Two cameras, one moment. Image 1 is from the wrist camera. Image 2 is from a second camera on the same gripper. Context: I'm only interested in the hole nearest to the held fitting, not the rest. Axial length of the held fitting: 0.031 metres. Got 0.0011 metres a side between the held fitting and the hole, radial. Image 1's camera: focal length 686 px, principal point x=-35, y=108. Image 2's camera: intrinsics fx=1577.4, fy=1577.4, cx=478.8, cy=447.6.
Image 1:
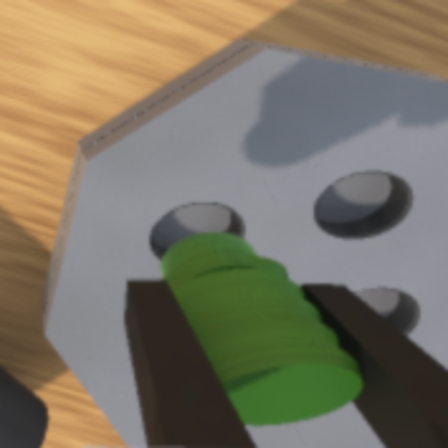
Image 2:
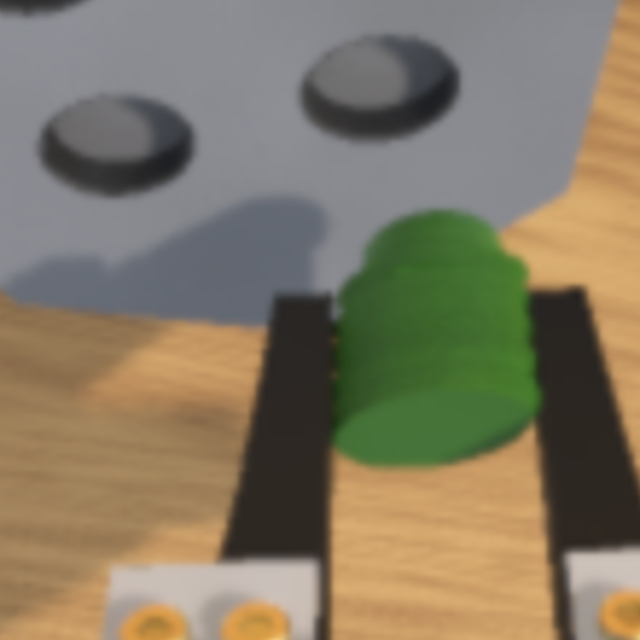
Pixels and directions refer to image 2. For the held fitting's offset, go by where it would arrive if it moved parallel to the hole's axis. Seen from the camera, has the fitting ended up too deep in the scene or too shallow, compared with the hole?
Too deep
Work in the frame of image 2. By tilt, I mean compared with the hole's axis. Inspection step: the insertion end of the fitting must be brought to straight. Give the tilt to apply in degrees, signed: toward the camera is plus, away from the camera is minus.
6°
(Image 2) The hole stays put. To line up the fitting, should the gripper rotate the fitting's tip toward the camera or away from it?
Rotate the tip 6° toward the camera.
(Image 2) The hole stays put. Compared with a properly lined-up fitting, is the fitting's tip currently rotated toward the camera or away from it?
The tip is rotated 6° away from the camera.
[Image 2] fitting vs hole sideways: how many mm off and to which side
5.5 mm, right
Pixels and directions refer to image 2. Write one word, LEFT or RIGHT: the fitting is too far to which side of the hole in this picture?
RIGHT
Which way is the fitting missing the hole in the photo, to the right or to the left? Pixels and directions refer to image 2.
It's missing it to the right.
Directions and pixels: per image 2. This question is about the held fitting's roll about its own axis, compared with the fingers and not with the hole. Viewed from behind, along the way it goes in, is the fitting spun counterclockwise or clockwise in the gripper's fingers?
counterclockwise
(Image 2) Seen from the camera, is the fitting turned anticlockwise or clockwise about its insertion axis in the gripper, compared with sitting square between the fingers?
Anticlockwise
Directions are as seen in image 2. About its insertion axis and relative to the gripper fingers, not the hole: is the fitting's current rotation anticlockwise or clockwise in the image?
anticlockwise
